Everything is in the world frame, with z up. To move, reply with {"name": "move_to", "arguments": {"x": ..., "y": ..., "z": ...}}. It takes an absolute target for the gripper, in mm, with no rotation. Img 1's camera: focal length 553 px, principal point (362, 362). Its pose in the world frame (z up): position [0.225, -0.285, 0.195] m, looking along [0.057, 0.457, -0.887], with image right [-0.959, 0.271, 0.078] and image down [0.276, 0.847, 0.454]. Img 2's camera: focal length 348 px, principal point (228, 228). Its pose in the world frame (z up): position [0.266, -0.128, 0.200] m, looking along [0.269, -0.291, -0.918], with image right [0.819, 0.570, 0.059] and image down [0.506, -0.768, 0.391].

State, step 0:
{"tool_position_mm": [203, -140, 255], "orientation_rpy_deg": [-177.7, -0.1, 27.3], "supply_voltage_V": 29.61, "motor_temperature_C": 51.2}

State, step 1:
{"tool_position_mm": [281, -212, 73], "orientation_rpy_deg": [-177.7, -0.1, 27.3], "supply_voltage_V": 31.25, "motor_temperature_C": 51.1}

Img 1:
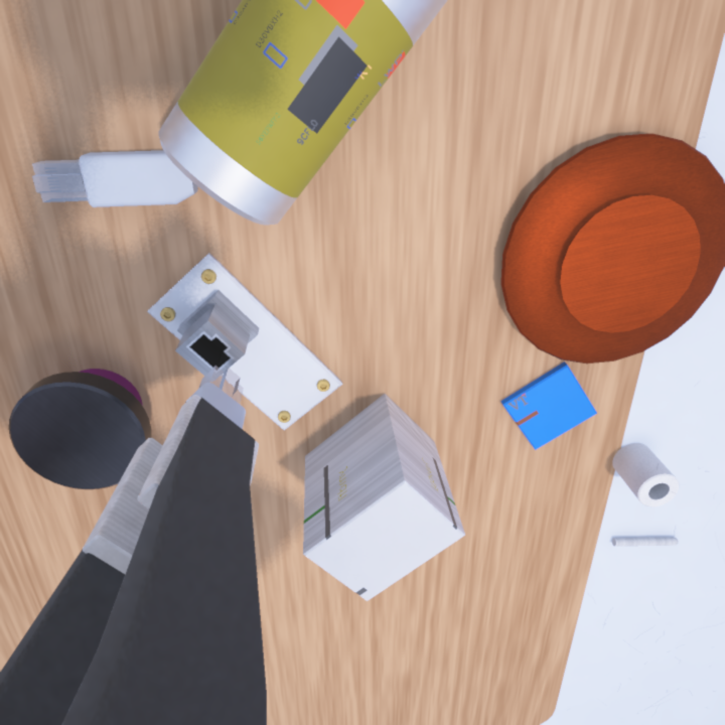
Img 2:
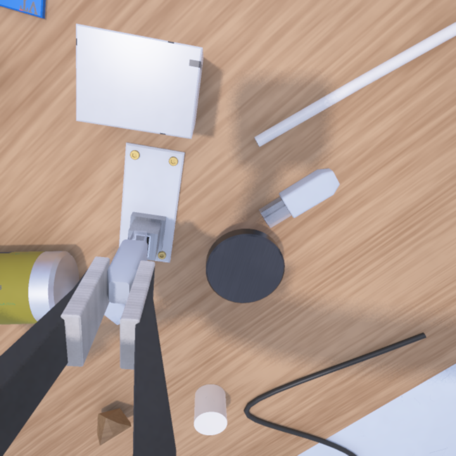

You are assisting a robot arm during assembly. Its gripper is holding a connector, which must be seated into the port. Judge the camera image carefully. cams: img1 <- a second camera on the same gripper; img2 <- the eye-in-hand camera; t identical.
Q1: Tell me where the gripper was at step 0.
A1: [203, -140, 255]
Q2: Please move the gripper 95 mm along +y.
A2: {"name": "move_to", "arguments": {"x": 281, "y": -117, "z": 73}}
